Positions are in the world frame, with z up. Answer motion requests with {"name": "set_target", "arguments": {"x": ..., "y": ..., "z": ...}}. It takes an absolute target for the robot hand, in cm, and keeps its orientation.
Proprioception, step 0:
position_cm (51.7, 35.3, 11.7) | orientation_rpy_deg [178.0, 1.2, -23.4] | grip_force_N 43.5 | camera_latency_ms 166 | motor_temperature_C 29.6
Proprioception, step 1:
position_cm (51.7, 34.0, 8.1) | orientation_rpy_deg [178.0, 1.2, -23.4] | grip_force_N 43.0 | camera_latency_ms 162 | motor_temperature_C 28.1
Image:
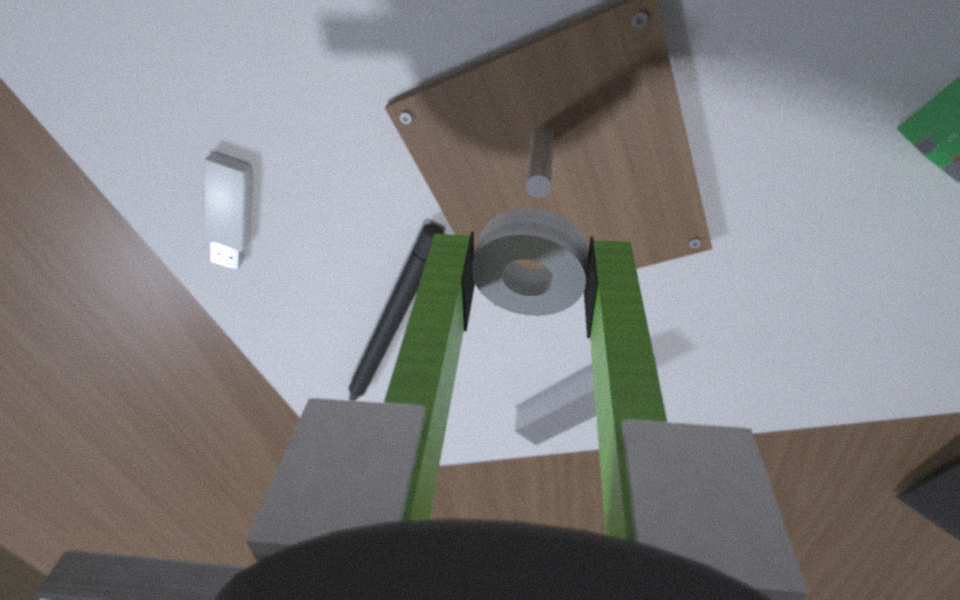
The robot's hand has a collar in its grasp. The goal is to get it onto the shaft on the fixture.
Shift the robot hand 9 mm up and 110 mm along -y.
{"name": "set_target", "arguments": {"x": 51.7, "y": 23.0, "z": 9.0}}

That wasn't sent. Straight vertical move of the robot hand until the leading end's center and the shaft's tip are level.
{"name": "set_target", "arguments": {"x": 51.7, "y": 34.0, "z": 4.3}}
